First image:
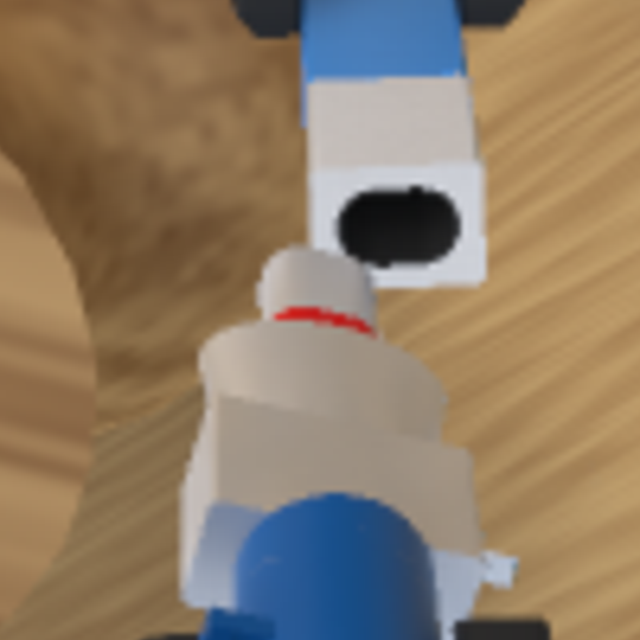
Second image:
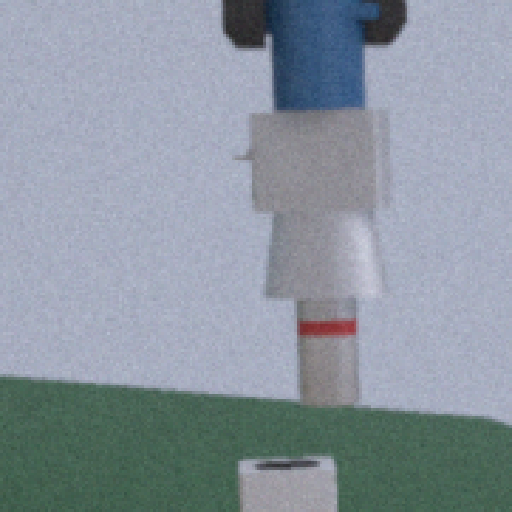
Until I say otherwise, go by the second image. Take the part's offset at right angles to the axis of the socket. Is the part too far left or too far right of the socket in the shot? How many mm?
Right, 5.1 mm
